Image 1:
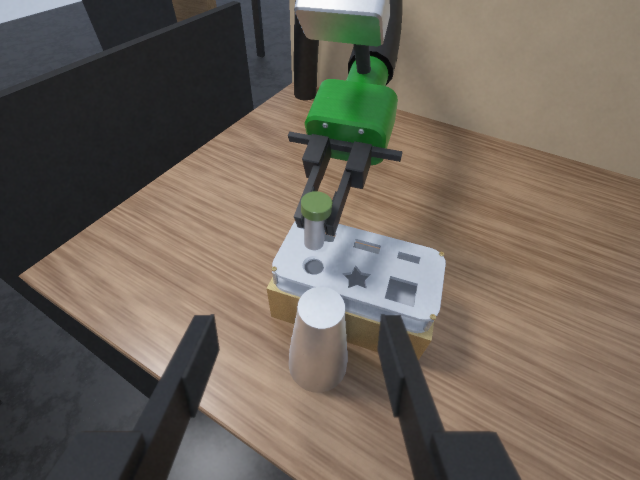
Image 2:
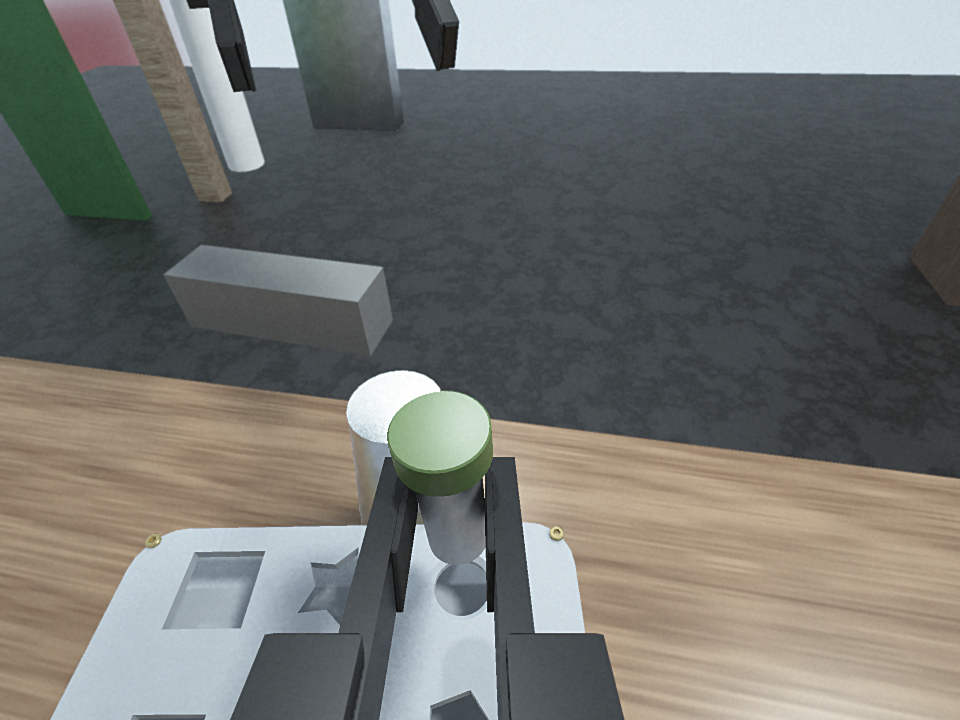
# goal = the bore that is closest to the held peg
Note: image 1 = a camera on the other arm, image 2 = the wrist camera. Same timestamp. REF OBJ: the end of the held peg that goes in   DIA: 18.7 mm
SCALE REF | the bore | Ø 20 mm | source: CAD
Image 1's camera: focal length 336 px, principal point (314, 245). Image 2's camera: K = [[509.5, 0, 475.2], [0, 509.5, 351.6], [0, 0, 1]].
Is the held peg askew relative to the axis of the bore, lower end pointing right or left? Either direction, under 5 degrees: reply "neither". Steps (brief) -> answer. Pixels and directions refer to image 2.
Lower end at (458, 535)
50 mm back along its center line: (439, 433)
If it were straight, that would be at (446, 434)
The difference has a component of 6.2 px left
At about 4.11 px/mm, that's 6.2 / 4.11 = 1.5 mm
Its rear end leans asin(1.5 / 50) = 2° that way, so its lower end points right
So: neither
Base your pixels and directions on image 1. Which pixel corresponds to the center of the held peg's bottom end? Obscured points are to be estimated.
(313, 242)
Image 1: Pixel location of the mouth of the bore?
(314, 265)
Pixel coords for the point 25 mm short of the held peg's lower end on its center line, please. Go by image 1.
(315, 224)
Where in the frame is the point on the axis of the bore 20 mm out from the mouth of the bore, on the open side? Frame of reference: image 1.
(314, 252)
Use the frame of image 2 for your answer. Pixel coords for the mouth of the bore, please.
(461, 584)
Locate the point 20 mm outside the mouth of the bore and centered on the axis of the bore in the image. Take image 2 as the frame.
(458, 558)
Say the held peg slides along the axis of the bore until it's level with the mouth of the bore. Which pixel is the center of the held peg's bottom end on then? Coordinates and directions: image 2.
(464, 584)
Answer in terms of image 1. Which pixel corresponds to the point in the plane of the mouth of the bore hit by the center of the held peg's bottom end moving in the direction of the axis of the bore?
(313, 265)
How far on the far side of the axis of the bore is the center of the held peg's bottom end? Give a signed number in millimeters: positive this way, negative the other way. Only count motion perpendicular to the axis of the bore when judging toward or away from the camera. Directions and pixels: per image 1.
0.3
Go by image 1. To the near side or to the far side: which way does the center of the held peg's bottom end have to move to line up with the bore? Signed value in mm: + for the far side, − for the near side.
-0.3
